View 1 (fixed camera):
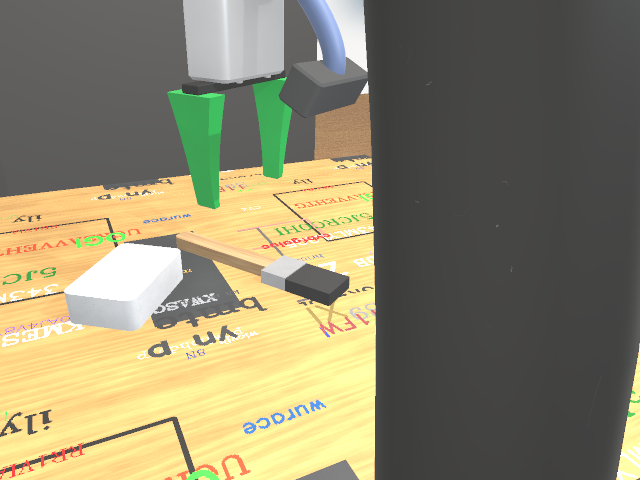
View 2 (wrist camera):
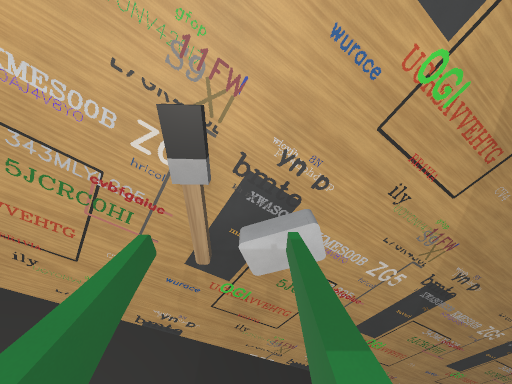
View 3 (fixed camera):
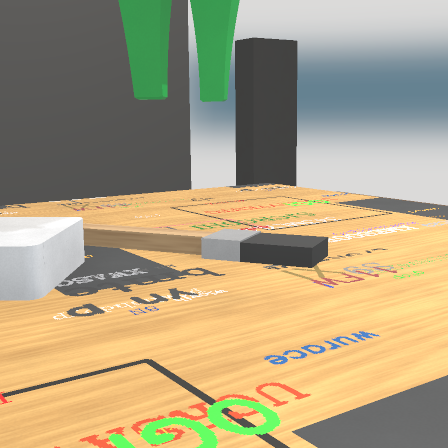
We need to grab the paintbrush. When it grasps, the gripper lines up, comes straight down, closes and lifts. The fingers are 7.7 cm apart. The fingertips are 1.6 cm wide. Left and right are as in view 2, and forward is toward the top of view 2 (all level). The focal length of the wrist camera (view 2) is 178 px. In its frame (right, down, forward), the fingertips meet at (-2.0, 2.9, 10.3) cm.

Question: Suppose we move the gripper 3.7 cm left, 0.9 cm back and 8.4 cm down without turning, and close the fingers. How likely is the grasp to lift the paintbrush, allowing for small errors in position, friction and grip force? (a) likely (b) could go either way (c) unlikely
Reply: b

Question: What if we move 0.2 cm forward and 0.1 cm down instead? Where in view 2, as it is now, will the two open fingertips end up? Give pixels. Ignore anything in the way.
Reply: (153, 239) and (286, 237)

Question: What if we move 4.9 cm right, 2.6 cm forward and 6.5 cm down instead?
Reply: (242, 162) and (334, 161)

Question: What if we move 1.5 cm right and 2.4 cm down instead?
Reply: (192, 218) and (302, 216)

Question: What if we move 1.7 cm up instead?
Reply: (136, 268) and (292, 265)
